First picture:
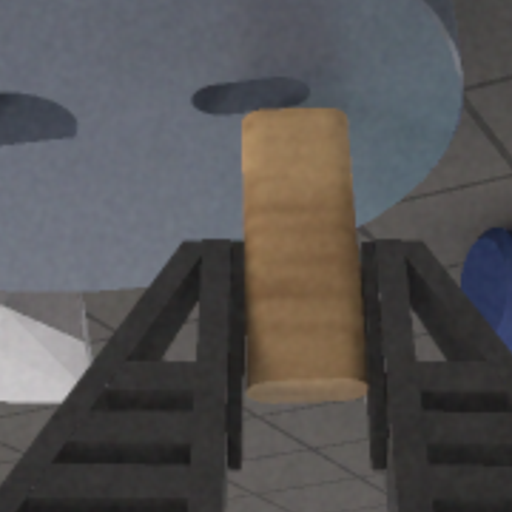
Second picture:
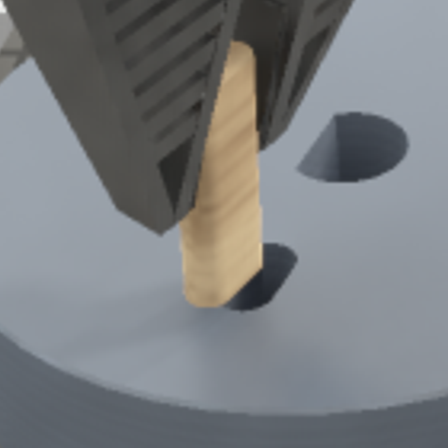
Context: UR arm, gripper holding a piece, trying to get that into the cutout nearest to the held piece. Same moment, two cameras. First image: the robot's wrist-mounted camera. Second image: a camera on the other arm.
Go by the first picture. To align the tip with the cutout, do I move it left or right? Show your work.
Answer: Tip at [294, 121], cutout at [250, 96]
Gap along the axis ≈ 2.4 mm
Pushed straight in, it lands at [293, 99]
Its miss has a component of 42.8 px right
Scale that way ≈ 10.41 px/mm
Offset = 42.8 / 10.41 = 4.1 mm
Answer: Left
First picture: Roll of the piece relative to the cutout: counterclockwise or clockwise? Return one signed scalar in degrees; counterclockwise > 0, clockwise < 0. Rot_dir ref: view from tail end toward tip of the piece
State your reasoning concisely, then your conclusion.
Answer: Across its tip, its midline runs from [242, 123] to [346, 120]
Matched to the cutout, that would run from [243, 128] to [346, 115]
So it's rolled about 10° clockwise
Answer: -10
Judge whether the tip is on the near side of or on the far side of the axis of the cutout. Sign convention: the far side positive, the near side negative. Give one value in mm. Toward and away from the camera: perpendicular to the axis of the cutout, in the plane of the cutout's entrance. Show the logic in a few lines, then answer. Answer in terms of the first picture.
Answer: The first picture: tip at [294, 121], cutout at [250, 96]
The second picture: tip at [223, 277], cutout at [256, 276]
Let g be the gap along the axis, d the offset away from the first picture's camera, and s the offset to the right in the first picture
s ≈ 4.1 mm
In the first picture it looks 2.5 mm out along the axis: 0.88 g + 0.48 d - 0.01 s = 2.5
In the second picture it looks -3.3 mm across the axis (right is positive): -0.79 d - 0.61 s = -3.3
Solving: g = 2.3 mm, d = 1.0 mm
Answer: +1.0
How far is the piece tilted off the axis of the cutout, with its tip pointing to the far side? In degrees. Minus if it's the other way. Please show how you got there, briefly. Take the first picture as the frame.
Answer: Tip at [294, 121]
20 mm back along its center line: [304, 327]
If it were straight, that would be at [306, 333]
The difference has a component of 5.5 px to the near side
At about 4.17 px/mm, that's 5.5 / 4.17 = 1.3 mm
Its tail end leans asin(1.3 / 20) = 4° that way, so its tip points to the far side
Answer: +4
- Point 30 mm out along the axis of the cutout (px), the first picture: [260, 426]
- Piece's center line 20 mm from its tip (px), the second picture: [214, 114]
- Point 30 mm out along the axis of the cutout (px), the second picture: [226, 24]
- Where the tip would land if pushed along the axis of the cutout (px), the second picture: [226, 296]
